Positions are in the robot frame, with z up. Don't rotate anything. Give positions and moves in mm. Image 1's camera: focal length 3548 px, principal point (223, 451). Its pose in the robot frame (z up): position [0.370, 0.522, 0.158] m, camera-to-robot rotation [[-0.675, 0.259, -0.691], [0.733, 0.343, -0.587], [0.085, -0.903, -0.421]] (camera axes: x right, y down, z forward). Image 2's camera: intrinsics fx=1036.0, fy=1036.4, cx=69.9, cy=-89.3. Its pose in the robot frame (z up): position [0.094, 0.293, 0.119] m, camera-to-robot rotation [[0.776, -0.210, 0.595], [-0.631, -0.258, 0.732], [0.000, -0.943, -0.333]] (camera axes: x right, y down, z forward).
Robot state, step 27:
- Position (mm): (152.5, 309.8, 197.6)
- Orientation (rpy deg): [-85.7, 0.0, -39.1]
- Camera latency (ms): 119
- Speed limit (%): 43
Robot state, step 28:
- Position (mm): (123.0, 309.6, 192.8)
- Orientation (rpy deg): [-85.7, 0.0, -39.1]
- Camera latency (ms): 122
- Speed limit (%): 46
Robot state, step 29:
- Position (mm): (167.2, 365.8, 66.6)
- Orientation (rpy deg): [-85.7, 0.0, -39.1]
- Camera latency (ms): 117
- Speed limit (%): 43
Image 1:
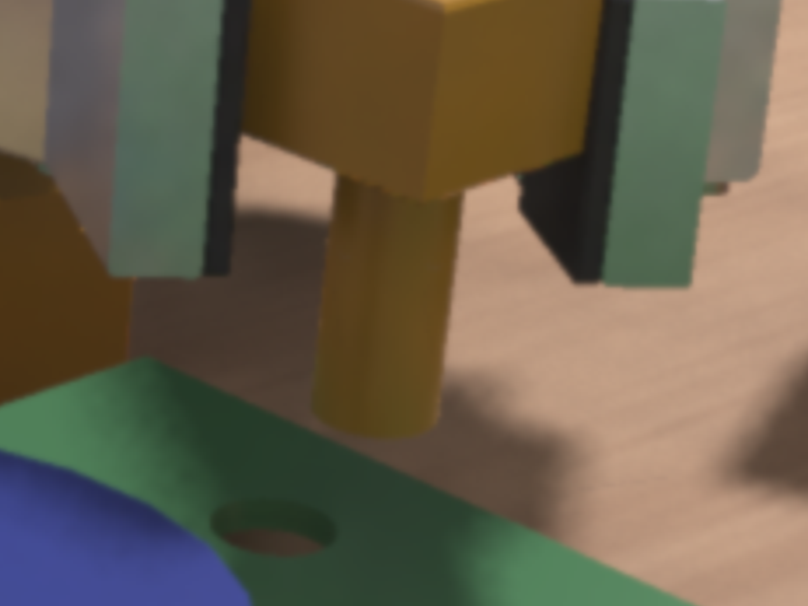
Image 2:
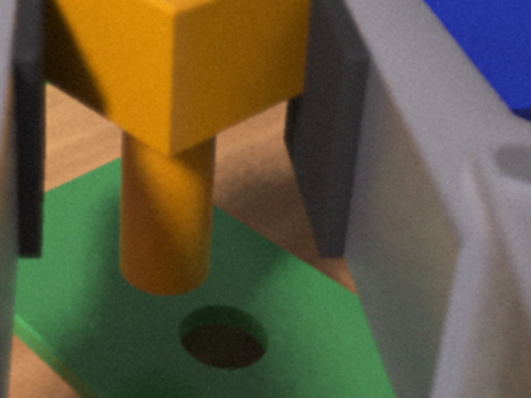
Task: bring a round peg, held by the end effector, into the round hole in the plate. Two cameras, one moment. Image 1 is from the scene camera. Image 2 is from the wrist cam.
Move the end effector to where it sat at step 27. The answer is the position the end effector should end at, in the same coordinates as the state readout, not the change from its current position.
(152.5, 309.8, 197.6)

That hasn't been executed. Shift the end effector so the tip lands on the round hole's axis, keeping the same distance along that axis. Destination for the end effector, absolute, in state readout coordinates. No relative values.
(173.0, 361.4, 66.6)
